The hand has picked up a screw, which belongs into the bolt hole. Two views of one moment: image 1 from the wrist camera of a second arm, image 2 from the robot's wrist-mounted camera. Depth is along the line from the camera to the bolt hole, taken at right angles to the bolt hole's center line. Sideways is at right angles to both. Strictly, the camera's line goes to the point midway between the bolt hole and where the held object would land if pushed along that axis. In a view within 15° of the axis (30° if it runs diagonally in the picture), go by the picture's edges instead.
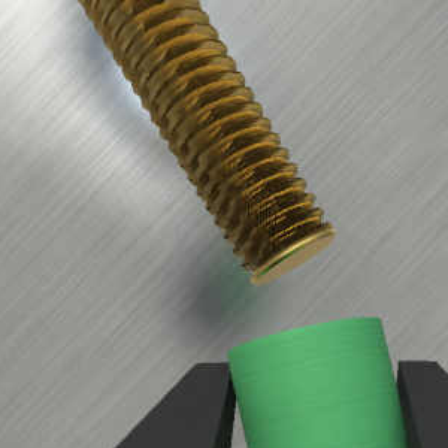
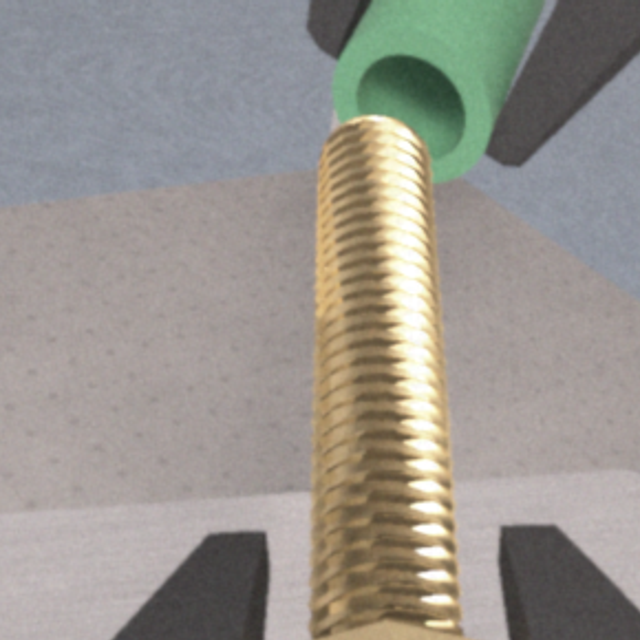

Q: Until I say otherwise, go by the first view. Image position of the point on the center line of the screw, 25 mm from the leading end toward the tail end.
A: x=228, y=148
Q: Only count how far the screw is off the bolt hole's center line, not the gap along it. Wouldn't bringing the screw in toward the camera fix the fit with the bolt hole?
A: Yes
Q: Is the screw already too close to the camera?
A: No
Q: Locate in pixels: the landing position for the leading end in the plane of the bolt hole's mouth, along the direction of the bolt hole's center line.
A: x=313, y=336
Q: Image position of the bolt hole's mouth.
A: x=304, y=338
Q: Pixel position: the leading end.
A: x=295, y=260
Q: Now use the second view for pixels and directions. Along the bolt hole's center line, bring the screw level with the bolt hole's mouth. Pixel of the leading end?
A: x=400, y=111
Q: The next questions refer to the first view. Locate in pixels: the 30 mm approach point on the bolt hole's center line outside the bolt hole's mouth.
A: x=270, y=189
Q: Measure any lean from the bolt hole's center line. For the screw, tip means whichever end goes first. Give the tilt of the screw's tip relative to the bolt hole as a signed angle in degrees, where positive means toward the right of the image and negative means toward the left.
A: +18°
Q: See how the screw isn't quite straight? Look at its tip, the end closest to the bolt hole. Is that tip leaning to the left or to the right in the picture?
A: Right
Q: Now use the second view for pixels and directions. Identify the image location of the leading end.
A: x=374, y=163
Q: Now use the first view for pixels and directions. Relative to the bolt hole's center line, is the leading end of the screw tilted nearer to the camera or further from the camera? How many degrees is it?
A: 6 deg further
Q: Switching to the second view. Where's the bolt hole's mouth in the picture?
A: x=410, y=111
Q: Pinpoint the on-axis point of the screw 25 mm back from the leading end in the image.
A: x=377, y=264
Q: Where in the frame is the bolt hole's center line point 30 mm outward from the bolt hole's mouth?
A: x=357, y=218
